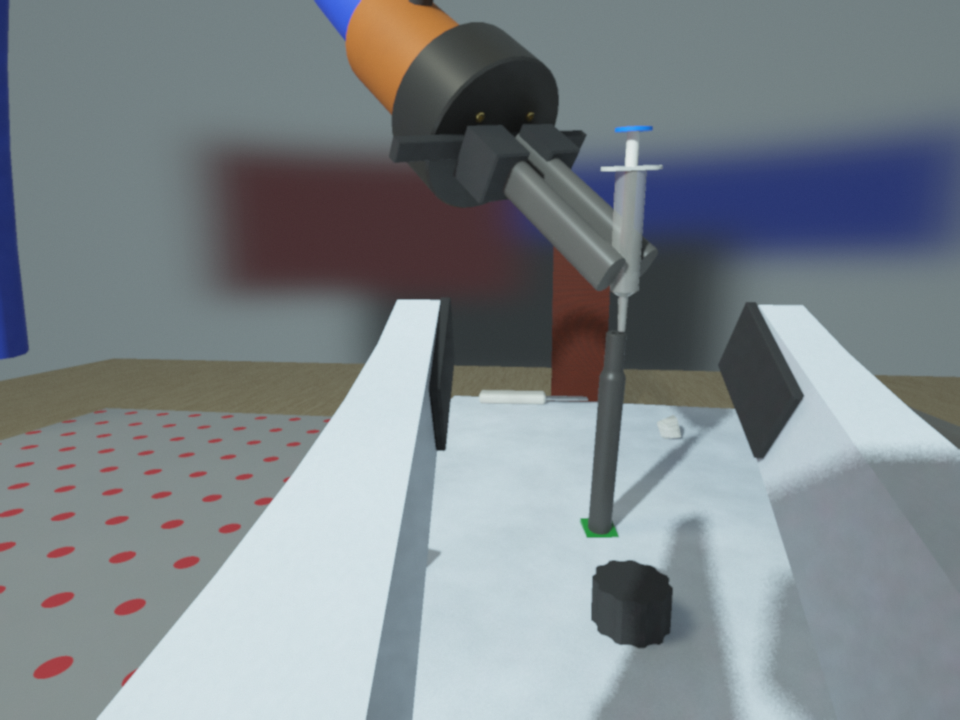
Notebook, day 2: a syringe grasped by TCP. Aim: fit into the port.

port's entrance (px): (616, 333)
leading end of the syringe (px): (621, 330)
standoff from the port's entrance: 1 mm
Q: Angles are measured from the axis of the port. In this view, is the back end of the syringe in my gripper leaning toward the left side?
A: Yes
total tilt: 2°
